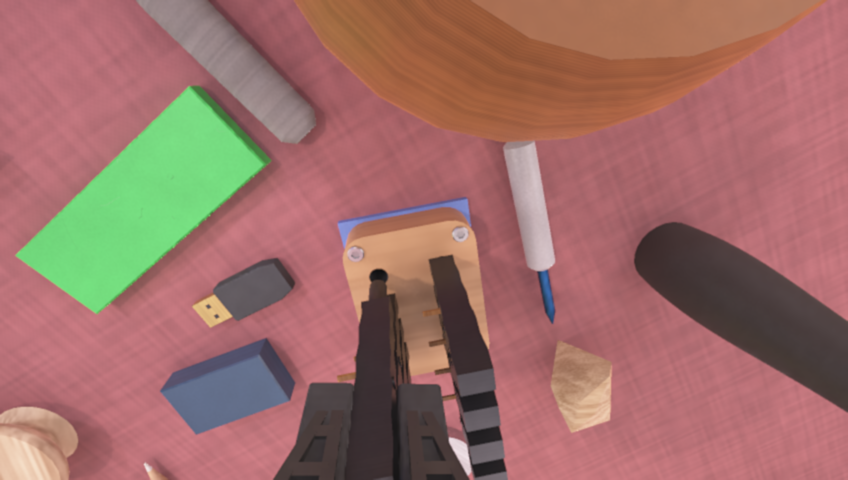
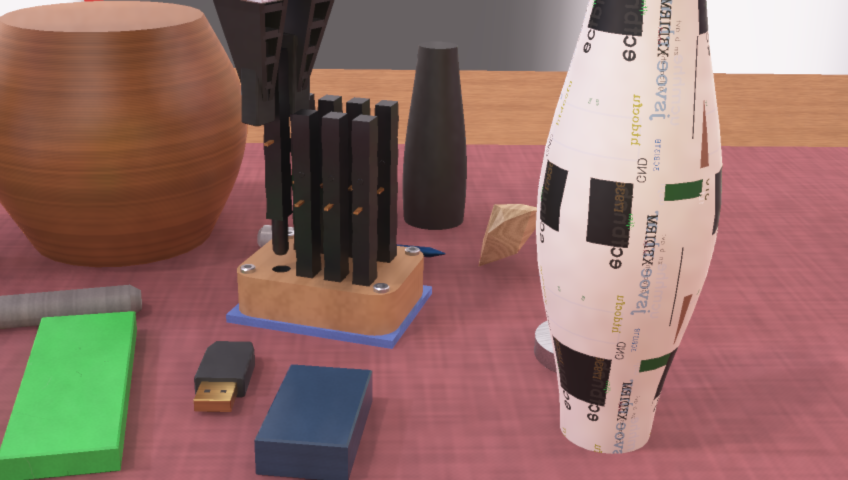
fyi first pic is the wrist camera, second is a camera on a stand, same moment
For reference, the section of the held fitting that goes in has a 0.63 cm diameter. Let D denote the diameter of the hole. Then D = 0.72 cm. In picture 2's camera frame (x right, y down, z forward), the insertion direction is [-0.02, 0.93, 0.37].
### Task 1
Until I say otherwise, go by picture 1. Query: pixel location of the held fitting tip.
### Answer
(378, 285)
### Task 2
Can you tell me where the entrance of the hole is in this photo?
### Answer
(378, 276)
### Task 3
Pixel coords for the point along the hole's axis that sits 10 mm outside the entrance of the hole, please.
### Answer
(378, 290)
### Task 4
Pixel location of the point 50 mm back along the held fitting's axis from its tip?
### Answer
(375, 383)
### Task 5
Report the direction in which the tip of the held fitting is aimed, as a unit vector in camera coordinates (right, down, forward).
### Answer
[-0.09, -0.38, 0.92]
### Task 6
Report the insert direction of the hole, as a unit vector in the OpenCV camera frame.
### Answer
[-0.09, -0.38, 0.92]
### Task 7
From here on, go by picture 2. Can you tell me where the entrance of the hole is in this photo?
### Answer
(281, 268)
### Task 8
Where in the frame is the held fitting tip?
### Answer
(280, 253)
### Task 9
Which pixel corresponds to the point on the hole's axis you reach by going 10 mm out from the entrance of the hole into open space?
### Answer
(280, 244)
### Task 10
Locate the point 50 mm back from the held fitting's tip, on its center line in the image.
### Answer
(276, 126)
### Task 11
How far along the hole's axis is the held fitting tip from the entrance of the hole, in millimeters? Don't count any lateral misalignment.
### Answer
7 mm
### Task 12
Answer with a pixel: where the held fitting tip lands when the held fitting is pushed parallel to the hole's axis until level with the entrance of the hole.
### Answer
(281, 268)
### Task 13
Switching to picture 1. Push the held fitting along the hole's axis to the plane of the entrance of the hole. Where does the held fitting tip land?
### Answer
(378, 276)
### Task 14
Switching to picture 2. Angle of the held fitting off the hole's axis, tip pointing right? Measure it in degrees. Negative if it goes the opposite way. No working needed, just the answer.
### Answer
0
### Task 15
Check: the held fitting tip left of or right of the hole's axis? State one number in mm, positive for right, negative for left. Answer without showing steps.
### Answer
0
